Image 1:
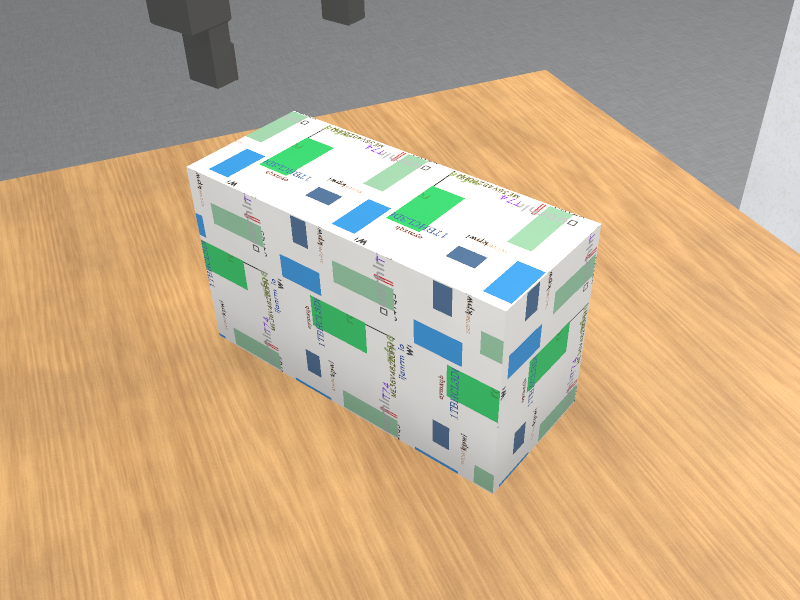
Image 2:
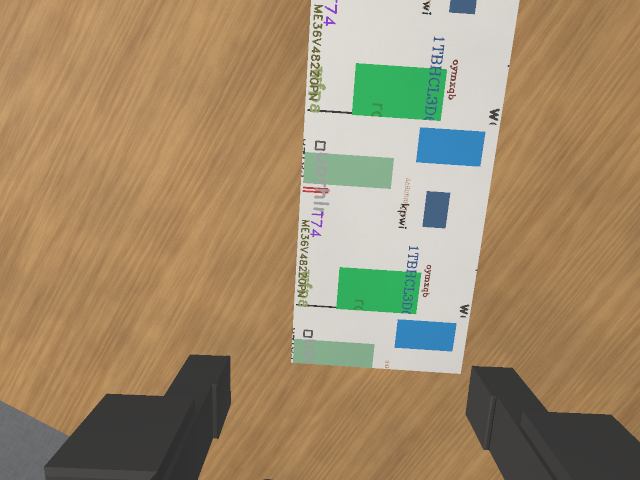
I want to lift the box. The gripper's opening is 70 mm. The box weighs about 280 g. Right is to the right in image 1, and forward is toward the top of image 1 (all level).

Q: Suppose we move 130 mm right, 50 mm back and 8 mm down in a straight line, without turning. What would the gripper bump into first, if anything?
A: Nothing
